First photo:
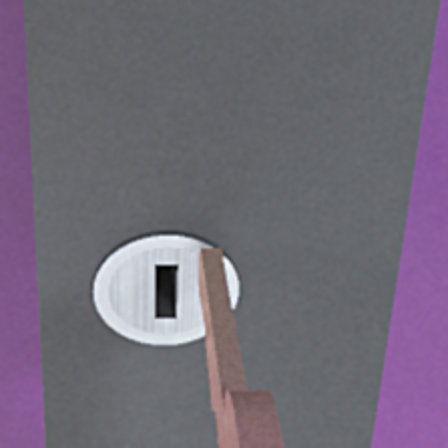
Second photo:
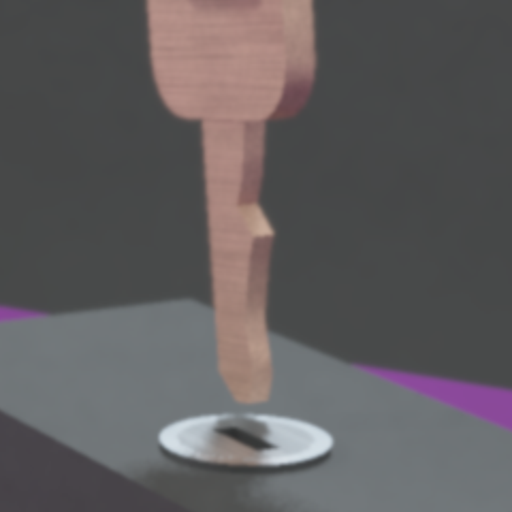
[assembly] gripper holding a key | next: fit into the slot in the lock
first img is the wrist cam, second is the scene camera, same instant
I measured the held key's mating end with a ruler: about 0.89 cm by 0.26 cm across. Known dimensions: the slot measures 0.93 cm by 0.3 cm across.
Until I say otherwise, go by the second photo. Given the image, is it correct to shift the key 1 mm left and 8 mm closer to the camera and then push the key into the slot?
Not yet. Swing the key's rear end 5° right and 6° closer to the camera, pivoting on its leading end. Then make that move, and guide it straight in.
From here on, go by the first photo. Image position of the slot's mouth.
[166, 291]
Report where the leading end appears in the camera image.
[207, 264]
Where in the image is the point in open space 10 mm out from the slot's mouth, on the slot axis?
[172, 357]
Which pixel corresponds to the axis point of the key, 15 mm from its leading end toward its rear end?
[221, 353]
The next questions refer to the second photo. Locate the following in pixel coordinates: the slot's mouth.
[246, 439]
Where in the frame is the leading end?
[251, 400]
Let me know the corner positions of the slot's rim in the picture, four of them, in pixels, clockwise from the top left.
[211, 429], [234, 426], [281, 448], [257, 452]
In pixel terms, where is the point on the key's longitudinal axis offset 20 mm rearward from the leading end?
[240, 218]
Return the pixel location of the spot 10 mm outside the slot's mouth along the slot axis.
[248, 348]
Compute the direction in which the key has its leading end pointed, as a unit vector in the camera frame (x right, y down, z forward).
[0.05, 0.96, 0.27]
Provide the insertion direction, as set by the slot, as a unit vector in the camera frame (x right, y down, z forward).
[-0.04, 0.93, 0.37]
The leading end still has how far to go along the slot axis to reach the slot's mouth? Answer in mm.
2 mm
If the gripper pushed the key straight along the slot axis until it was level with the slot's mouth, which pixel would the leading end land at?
[251, 418]
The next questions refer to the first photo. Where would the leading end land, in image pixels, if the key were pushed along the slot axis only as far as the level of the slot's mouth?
[206, 252]
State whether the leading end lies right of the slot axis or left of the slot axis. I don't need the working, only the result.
Right
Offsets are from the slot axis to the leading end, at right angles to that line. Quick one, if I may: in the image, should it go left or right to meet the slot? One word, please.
left
